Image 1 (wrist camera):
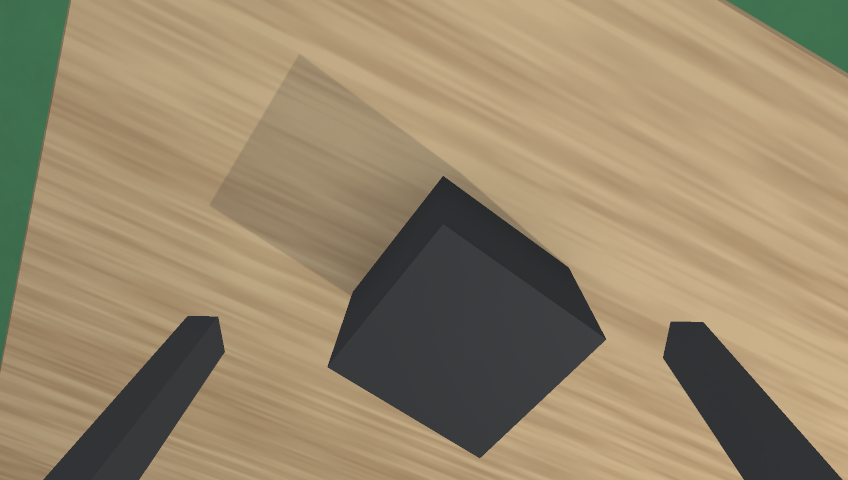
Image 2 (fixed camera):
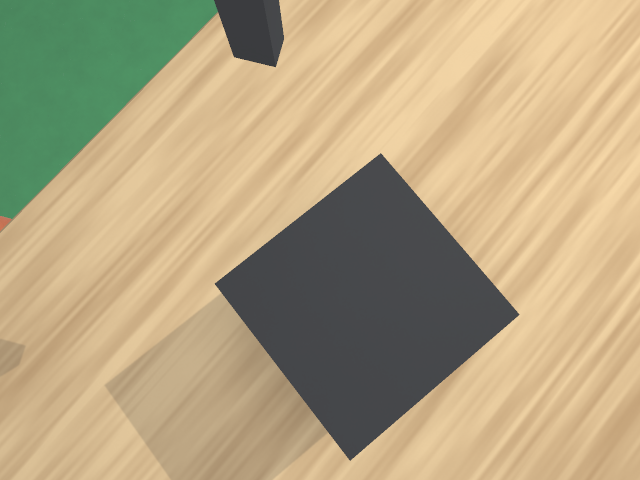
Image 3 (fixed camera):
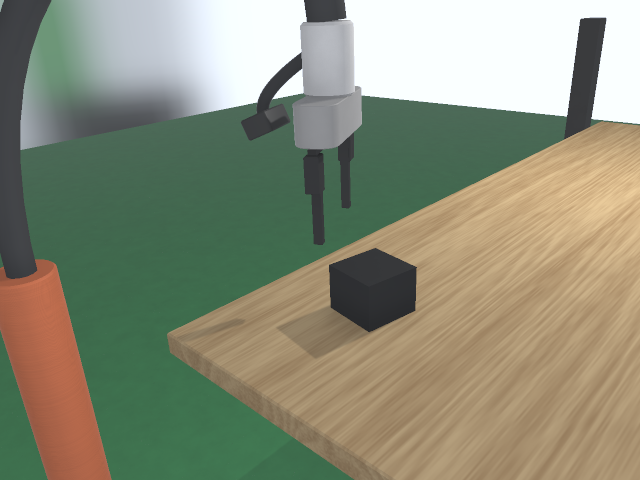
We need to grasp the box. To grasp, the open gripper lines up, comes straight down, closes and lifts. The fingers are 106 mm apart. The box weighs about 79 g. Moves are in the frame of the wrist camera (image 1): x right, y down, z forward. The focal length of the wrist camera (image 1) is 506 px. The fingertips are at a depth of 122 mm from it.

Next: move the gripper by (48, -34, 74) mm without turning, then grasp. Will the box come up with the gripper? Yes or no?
No

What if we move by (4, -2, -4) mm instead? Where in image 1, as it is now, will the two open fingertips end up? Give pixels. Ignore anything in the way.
(231, 325) and (689, 331)

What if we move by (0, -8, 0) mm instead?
(223, 300) and (664, 305)

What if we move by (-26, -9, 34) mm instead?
(182, 284) and (525, 287)

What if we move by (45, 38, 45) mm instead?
(412, 420) and (737, 426)

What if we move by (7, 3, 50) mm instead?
(301, 315) and (614, 318)

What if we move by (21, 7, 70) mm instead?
(351, 315) and (631, 319)
